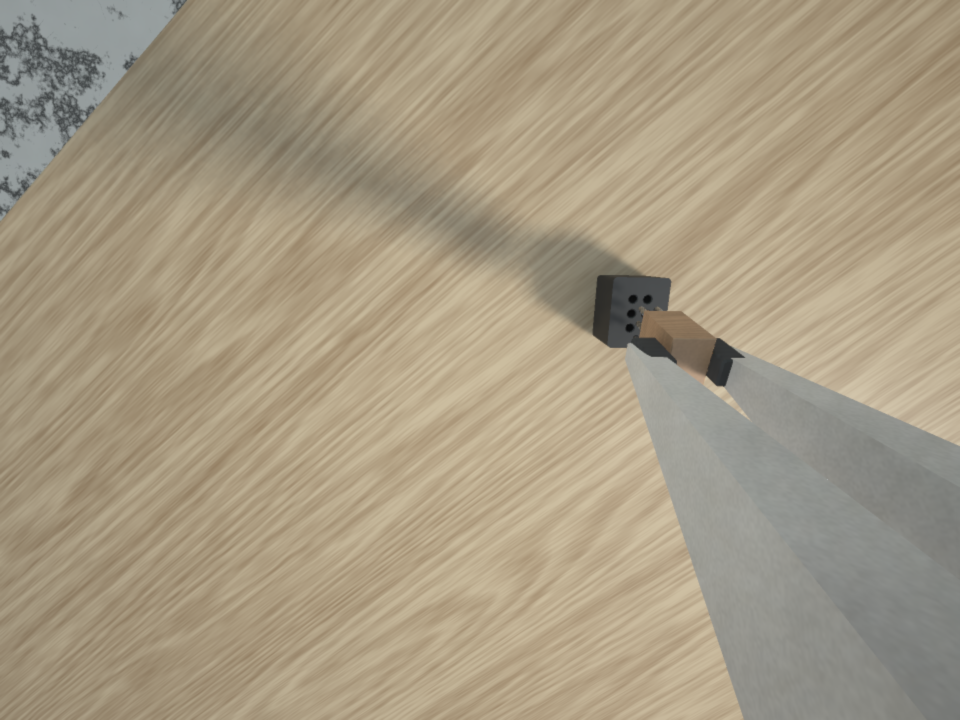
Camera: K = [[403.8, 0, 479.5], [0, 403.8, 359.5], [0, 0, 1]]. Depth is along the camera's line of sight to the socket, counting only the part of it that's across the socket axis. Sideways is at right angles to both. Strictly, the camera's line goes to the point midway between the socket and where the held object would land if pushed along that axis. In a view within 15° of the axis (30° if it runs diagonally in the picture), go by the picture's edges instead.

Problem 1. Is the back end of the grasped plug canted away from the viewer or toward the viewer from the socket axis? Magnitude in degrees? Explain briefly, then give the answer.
Tip at (646, 323)
30 mm back along its center line: (685, 364)
If it were straight, that would be at (689, 341)
The difference has a component of 8.3 px away from the viewer
At about 3.62 px/mm, that's 8.3 / 3.62 = 2.3 mm
Its back end leans asin(2.3 / 30) = 4° that way, so its tip points toward the viewer
Final answer: away, 4 degrees
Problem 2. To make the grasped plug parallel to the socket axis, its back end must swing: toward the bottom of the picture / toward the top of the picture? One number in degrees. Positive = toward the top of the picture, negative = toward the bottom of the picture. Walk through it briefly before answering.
Tip at (646, 323)
30 mm back along its center line: (685, 364)
If it were straight, that would be at (689, 341)
The difference has a component of 23.2 px toward the bottom of the picture
At about 3.85 px/mm, that's 23.2 / 3.85 = 6.0 mm
Its back end leans asin(6.0 / 30) = 12° that way, so its tip points toward the top of the picture
Final answer: 12
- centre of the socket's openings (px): (638, 313)
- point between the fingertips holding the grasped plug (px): (673, 349)
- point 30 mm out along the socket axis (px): (678, 327)
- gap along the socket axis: 7.4 mm
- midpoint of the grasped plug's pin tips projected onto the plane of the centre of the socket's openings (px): (637, 320)
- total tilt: 12 degrees
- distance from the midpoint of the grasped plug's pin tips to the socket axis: 2.4 mm
